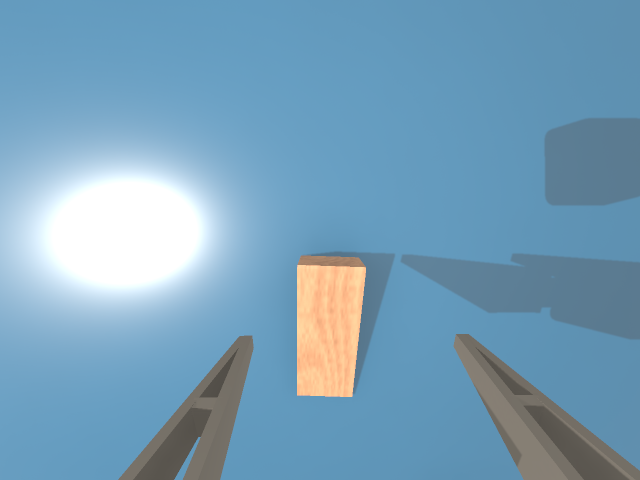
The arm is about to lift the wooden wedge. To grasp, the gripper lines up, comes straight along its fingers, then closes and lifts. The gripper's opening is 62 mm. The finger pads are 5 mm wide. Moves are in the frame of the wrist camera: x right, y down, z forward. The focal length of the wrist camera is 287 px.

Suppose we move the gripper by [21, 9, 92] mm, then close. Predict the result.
A finger hits the wooden wedge on the way in.

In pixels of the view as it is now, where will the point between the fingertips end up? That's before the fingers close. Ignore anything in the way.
[370, 304]
